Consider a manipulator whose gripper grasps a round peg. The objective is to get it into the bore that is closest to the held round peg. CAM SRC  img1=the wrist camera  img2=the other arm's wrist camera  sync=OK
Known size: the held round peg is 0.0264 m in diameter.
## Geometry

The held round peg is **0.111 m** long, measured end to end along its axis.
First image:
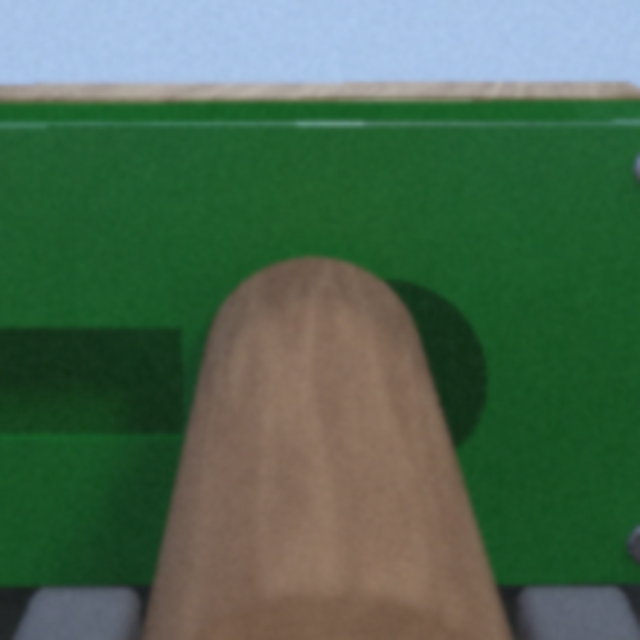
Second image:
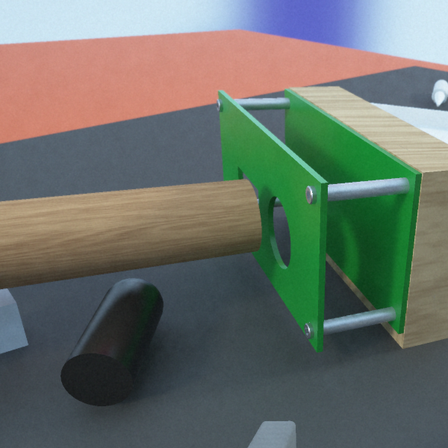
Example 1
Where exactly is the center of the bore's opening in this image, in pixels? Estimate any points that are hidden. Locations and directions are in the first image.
(382, 382)
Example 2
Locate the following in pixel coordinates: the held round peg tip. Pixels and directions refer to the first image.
(313, 364)
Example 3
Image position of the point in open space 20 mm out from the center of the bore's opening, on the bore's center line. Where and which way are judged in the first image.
(388, 424)
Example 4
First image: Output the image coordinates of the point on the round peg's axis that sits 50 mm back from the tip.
(318, 489)
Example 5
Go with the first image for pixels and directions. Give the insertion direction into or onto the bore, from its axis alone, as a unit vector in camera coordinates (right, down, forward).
[0.00, -0.14, 0.99]
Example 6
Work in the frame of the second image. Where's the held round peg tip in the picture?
(250, 215)
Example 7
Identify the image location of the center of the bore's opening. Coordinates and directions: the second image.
(278, 233)
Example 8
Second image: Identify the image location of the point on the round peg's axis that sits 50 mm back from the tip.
(100, 233)
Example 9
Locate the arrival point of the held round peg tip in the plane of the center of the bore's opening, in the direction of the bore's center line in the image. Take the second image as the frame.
(271, 213)
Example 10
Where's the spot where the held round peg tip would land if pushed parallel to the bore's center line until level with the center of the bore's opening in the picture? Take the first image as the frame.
(313, 349)
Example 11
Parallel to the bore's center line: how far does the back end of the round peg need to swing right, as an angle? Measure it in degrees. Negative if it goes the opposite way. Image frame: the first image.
-1
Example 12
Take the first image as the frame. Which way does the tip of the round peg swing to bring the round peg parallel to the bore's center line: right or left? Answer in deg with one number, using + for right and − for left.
1
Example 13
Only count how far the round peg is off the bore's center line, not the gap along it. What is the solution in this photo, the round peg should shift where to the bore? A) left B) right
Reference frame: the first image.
B
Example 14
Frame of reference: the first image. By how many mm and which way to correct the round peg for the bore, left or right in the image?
8.7 mm right
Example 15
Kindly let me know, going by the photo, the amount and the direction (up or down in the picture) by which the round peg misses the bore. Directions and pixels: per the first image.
Up, 4.2 mm
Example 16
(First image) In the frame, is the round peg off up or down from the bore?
up
